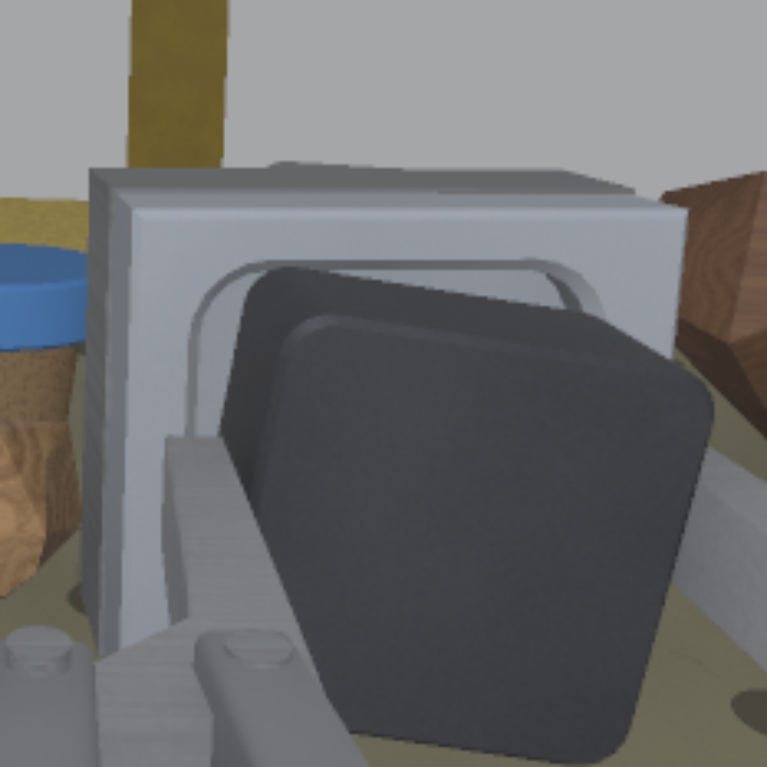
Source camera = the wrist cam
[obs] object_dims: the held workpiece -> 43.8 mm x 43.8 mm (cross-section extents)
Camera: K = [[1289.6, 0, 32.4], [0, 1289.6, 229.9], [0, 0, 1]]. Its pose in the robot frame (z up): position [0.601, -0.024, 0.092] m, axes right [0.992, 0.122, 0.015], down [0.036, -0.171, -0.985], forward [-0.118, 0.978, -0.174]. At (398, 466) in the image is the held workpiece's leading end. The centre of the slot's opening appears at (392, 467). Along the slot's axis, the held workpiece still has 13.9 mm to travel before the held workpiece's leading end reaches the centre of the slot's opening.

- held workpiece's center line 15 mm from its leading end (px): (437, 518)
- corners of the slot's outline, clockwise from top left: (205, 274), (599, 272), (564, 645), (190, 656)
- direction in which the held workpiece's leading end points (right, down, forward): [0.00, -0.19, 0.98]
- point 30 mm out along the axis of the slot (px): (493, 566)
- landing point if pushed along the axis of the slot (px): (358, 428)
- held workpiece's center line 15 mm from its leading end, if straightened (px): (449, 516)
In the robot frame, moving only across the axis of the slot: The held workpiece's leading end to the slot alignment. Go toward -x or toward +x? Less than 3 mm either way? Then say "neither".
+x
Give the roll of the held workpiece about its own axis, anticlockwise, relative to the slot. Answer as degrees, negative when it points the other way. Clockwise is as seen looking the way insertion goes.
-8
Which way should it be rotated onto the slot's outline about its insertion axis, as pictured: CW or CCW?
CCW
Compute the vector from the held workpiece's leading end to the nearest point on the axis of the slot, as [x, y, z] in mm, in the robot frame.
[4.7, 1.0, -5.3]
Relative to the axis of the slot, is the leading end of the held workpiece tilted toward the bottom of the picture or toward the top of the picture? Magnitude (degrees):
1° up
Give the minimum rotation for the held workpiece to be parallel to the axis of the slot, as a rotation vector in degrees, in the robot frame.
[-1, 0, 5]
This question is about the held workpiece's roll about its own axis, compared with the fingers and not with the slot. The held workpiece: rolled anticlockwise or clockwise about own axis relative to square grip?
clockwise
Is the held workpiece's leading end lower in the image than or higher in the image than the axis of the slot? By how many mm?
5.4 mm higher
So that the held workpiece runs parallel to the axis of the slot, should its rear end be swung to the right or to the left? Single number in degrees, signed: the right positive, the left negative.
5
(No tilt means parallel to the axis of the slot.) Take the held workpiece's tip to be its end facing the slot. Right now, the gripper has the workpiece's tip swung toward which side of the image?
Right
